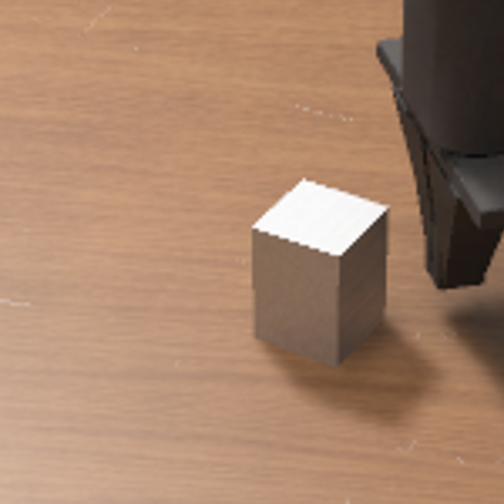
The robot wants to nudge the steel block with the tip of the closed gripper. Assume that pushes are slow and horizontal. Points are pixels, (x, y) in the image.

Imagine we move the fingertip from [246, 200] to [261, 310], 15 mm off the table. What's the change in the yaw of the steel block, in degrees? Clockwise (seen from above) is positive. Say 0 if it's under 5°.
-33

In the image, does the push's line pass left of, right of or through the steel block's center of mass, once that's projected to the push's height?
Left of it

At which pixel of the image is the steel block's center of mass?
[320, 273]

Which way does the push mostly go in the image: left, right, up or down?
down
